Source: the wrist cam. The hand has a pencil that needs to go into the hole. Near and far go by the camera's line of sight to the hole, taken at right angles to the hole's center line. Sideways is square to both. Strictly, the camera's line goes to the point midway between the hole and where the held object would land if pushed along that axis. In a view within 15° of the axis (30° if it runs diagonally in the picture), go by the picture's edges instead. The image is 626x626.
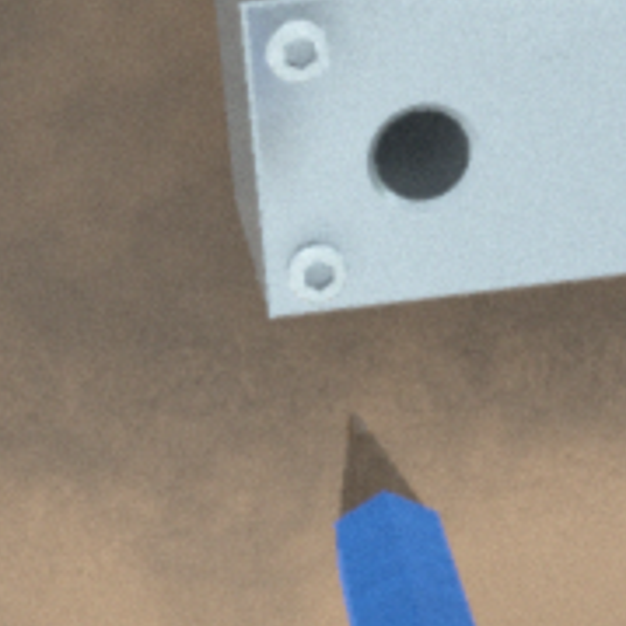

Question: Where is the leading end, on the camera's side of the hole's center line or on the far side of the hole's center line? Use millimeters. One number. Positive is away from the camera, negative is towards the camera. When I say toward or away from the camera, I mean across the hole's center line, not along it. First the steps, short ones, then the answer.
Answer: Leading end at x=354, y=417, hole at x=424, y=158
Gap along the axis ≈ 33.5 mm
Pushed straight in, it lands at x=305, y=281
Its miss has a component of 60.9 px away from the camera
Scale that way ≈ 8.54 px/mm
Offset = 60.9 / 8.54 = 7.1 mm
=> 7.1
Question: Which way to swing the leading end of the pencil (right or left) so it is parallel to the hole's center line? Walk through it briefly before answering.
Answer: Leading end at x=354, y=417
30 mm back along its center line: x=401, y=593
If it were straight, that would be at x=416, y=591
The difference has a component of 14.0 px left
At about 13.03 px/mm, that's 14.0 / 13.03 = 1.1 mm
Its back end leans asin(1.1 / 30) = 2° that way, so its leading end points right
=> left
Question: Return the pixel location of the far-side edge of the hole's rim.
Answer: x=443, y=199
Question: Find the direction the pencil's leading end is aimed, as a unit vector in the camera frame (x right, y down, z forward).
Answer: [0.00, -0.36, 0.93]
